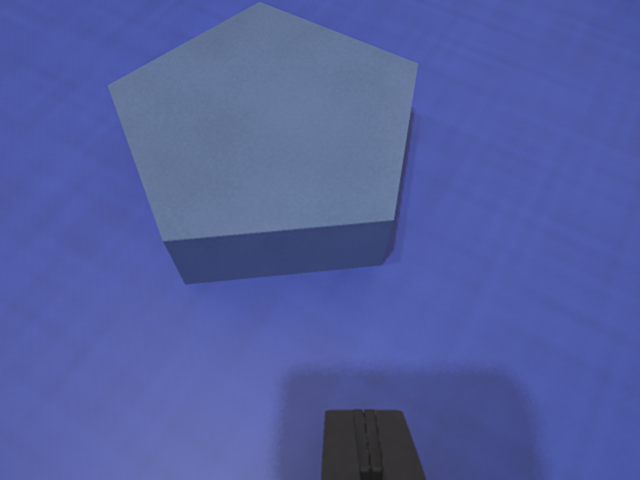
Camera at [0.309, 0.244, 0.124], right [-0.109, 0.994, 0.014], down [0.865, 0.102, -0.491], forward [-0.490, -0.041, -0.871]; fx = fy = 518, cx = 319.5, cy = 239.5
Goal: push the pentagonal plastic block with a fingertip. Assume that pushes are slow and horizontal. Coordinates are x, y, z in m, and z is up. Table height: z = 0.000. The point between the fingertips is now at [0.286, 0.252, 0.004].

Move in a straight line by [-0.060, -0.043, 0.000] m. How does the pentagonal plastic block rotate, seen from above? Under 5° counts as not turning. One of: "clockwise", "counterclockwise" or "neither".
clockwise
